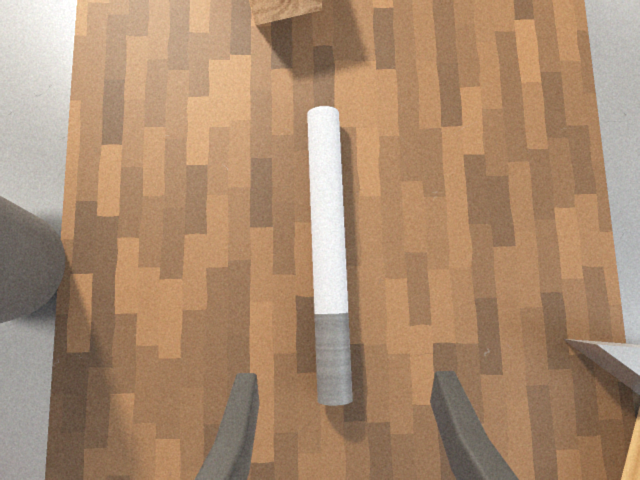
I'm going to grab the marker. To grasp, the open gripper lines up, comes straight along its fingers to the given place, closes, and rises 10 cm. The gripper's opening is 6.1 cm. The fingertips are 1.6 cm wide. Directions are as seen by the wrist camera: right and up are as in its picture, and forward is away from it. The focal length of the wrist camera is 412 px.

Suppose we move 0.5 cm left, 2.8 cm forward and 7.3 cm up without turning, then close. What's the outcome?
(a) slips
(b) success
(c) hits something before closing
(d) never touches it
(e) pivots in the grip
d

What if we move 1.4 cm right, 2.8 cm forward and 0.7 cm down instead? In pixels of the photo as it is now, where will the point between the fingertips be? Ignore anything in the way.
(375, 380)
